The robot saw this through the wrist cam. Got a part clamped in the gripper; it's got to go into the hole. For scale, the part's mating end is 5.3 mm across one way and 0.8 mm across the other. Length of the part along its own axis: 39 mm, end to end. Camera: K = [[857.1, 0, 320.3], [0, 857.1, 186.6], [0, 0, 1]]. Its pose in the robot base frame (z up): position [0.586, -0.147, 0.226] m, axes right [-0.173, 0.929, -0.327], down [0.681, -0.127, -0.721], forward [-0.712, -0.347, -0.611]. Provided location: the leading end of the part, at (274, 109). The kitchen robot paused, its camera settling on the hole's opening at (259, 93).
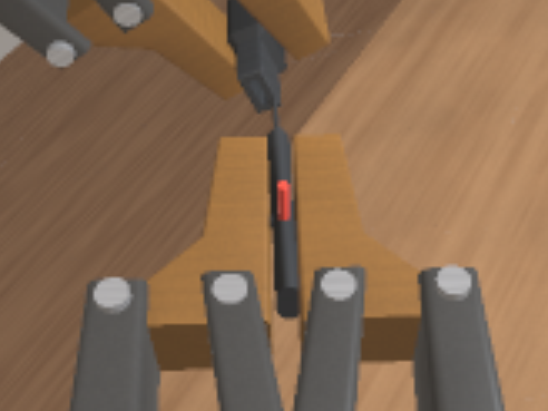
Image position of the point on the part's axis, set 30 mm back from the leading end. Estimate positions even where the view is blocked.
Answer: (285, 253)
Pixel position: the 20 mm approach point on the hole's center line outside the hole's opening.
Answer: (263, 176)
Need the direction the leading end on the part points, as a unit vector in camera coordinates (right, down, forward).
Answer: [-0.09, -0.76, 0.64]
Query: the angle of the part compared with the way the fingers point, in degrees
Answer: 2 deg
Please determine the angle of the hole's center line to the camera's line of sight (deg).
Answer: 41 deg
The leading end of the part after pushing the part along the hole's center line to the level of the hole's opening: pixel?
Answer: (273, 89)
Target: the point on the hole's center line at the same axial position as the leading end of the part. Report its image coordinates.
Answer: (260, 112)
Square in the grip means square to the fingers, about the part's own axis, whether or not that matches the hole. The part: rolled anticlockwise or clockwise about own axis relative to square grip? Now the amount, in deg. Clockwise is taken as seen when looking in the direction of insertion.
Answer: Can't tell exactly from this view: probably between 25 deg clockwise and 9 deg anticlockwise. I'd look again from closer, or from another side.
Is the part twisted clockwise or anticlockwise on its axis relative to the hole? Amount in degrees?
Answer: Can't tell exactly from this view: probably between 40 deg clockwise and 7 deg clockwise. I'd look again from closer, or from another side.
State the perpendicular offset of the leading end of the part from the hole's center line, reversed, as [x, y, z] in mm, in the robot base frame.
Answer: [0.6, -2.4, 0.3]
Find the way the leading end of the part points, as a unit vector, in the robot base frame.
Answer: [-0.96, -0.21, 0.18]
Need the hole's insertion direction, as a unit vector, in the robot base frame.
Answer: [-0.97, -0.22, 0.14]
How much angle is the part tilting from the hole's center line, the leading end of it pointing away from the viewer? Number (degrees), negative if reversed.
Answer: -3
